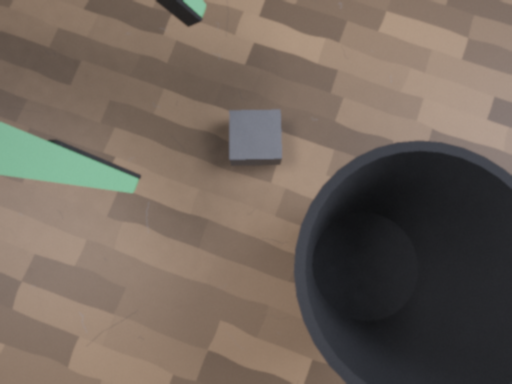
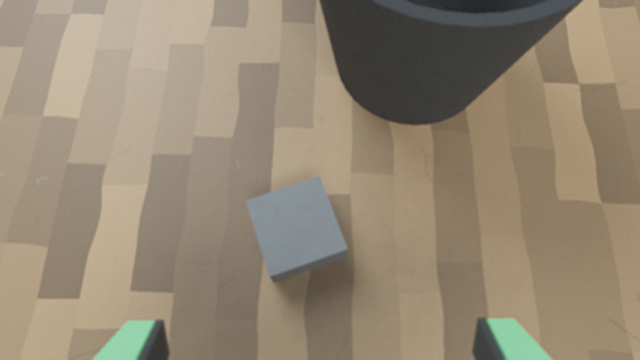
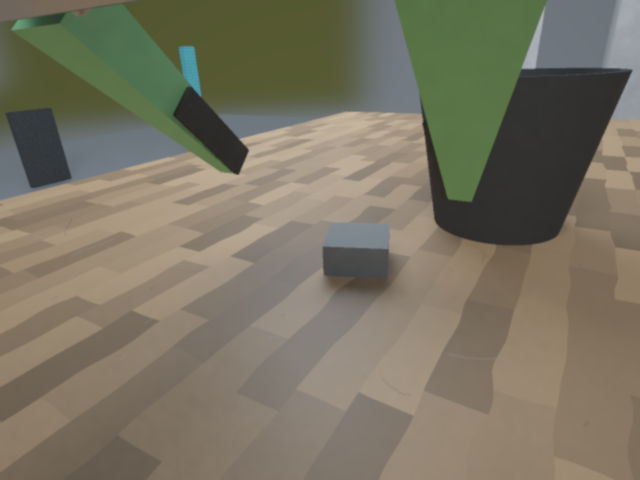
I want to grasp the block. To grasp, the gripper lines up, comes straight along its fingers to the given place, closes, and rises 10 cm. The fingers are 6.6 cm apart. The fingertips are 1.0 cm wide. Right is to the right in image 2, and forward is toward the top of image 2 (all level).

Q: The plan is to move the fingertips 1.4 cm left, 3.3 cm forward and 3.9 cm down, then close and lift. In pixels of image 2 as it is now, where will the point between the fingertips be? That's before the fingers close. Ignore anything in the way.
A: (278, 232)

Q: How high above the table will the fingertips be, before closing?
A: 0.9 cm

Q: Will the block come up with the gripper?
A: Yes.
